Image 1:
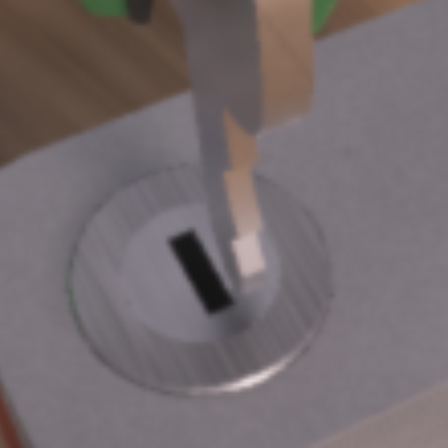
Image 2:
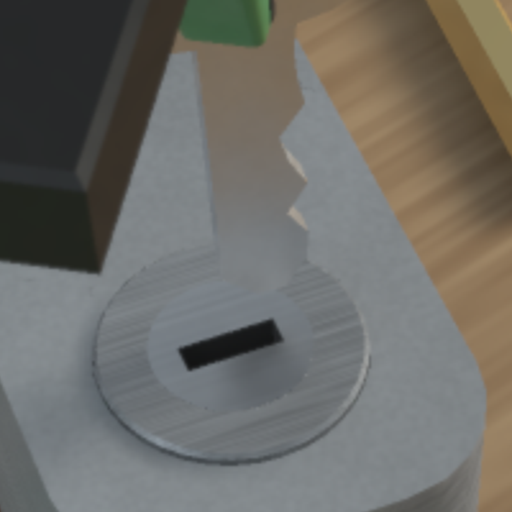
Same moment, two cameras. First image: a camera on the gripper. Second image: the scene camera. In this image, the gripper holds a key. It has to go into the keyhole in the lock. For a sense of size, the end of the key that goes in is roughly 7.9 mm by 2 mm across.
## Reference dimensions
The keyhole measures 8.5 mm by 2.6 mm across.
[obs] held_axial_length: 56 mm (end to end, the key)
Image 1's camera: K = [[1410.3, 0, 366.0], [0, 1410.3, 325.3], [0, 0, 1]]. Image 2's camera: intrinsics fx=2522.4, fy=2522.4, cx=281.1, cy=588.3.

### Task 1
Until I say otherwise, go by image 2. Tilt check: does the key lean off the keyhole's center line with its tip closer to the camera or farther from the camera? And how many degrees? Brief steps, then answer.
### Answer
If it were straight, the key would be seen about 40° from end-on
It's seen about 38° from end-on
Its tail end leans 40 - 38 = 2° closer to the camera, so its tip points farther from the camera
So: Farther, 2°
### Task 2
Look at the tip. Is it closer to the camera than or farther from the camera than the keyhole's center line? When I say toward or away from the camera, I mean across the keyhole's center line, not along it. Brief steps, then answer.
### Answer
Image 2: tip at [268, 280], keyhole at [230, 345]
Image 1: tip at [241, 277], keyhole at [200, 272]
Let g be the gap along the axis, d the offset away from image 2's camera, and s the offset to the right in image 2
s ≈ 3.3 mm
In image 2 it looks 5.1 mm out along the axis: 0.63 g + 0.78 d - 0.01 s = 5.1
In image 1 it looks 3.4 mm across the axis (right is positive): 1.0 d + 0.04 s = 3.4
Solving: g = 4.1 mm, d = 3.3 mm
So: Farther
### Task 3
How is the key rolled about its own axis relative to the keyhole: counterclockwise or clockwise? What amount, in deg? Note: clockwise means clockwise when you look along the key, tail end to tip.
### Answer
Clockwise, 4°
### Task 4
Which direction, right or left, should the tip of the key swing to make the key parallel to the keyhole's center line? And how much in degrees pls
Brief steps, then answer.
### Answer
Tip at [268, 280]
20 mm back along its center line: [253, 117]
If it were straight, that would be at [263, 108]
The difference has a component of 10.4 px left
At about 13.24 px/mm, that's 10.4 / 13.24 = 0.8 mm
Its tail end leans asin(0.8 / 20) = 2° that way, so its tip points right
So: Left, 2°
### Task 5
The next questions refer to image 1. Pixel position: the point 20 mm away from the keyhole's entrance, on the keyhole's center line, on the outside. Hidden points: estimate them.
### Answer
[190, 141]
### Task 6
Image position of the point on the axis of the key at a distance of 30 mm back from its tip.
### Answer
[215, 42]
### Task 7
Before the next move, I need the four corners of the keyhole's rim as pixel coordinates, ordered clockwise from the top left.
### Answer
[166, 240], [193, 228], [236, 304], [208, 316]
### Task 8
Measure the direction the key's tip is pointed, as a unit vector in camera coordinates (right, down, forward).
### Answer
[-0.02, 0.48, 0.88]
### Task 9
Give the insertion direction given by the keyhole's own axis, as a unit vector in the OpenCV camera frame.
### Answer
[-0.06, 0.45, 0.89]
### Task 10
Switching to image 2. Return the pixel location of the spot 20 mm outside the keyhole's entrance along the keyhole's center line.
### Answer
[222, 180]
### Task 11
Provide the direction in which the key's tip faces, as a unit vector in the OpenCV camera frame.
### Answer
[0.05, 0.51, 0.86]
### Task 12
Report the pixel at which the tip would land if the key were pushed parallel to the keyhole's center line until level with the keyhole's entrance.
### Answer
[269, 313]
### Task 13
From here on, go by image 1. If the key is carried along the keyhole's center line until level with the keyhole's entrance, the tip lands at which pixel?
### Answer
[242, 301]
